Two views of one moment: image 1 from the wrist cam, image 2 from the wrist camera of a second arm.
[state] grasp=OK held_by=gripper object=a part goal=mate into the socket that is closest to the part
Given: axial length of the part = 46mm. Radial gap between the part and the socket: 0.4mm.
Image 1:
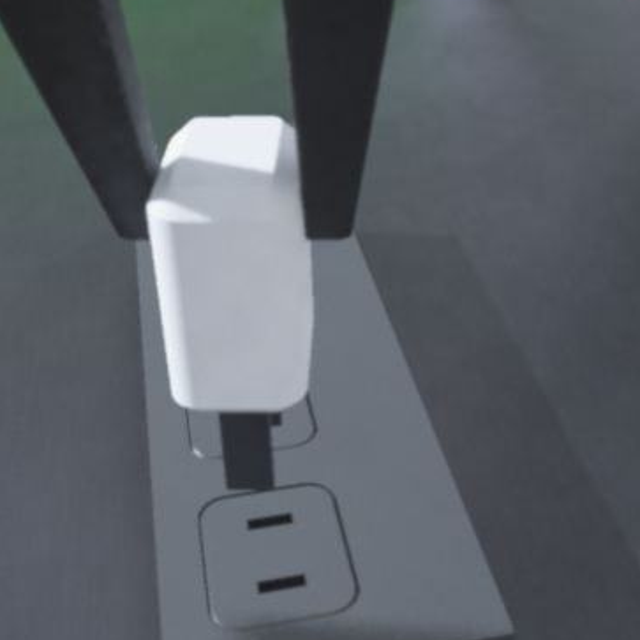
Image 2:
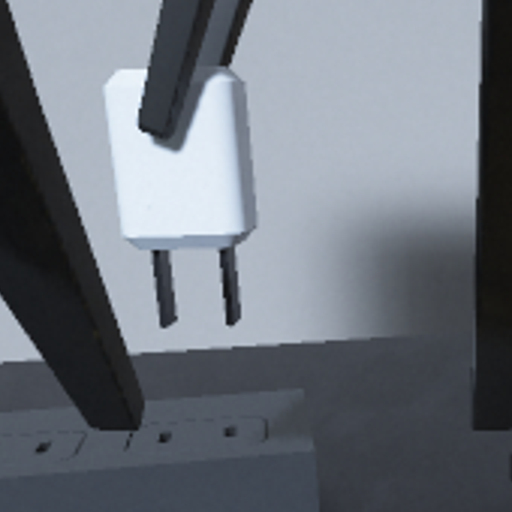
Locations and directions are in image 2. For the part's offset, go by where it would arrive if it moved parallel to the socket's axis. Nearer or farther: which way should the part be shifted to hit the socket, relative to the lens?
Farther
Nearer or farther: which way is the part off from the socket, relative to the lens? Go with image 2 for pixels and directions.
Nearer
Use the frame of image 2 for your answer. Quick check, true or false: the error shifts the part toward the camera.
True
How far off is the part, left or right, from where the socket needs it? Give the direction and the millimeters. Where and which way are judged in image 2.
3.0 mm right
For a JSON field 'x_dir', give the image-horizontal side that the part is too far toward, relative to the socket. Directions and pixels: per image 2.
right
